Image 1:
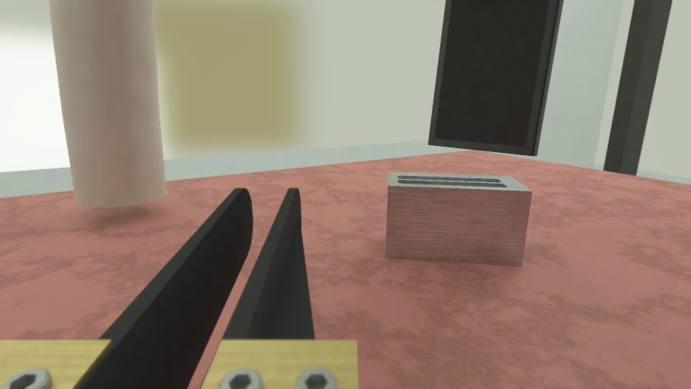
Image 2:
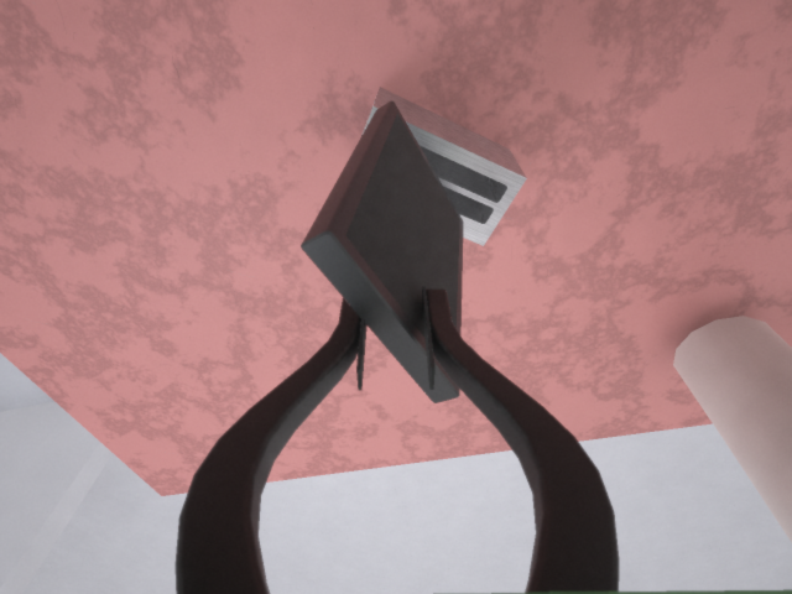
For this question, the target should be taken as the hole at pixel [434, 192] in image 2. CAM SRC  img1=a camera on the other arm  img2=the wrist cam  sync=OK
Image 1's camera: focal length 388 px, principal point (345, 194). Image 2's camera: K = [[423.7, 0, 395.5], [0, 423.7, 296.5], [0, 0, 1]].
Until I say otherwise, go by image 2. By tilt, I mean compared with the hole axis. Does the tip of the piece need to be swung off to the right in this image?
No.
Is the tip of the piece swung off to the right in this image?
Yes.
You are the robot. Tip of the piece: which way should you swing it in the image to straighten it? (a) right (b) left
b
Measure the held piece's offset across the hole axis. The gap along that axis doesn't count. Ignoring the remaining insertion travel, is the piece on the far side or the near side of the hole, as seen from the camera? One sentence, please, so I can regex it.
It is on the near side.
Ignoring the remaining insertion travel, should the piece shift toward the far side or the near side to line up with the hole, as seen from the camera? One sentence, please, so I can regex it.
It should shift toward the far side.
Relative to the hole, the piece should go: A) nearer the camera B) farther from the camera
B
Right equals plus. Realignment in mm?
5.2 mm
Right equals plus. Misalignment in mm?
-5.2 mm
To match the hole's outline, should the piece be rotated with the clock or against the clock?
against
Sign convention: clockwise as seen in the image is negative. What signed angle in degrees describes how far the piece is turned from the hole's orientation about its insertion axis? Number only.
-34
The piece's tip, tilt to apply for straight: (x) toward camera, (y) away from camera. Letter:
y
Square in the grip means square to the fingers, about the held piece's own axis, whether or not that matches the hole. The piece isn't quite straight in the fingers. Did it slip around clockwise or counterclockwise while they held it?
It slipped around counterclockwise, 32 degrees.
